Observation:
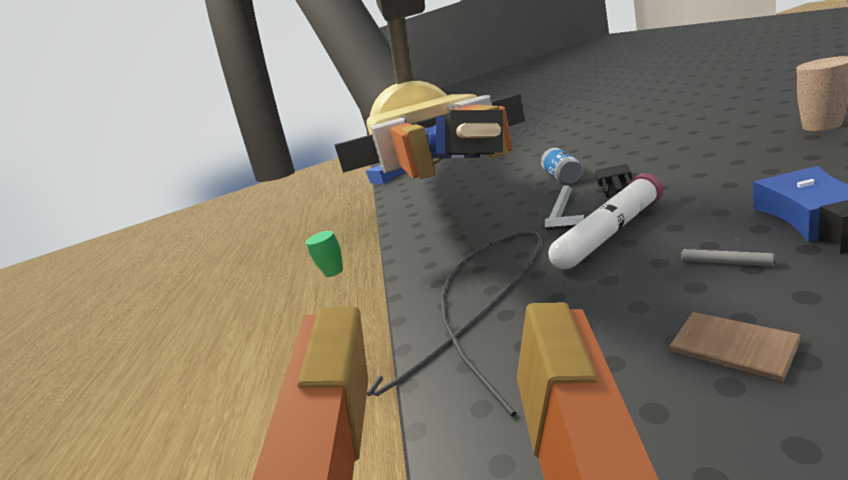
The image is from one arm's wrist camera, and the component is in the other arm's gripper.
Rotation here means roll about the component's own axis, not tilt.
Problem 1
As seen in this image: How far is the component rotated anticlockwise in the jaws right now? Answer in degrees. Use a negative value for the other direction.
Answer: -15
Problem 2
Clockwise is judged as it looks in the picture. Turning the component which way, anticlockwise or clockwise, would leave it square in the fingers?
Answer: Anticlockwise
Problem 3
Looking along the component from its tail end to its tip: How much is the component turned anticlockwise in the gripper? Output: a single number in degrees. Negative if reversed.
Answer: 15
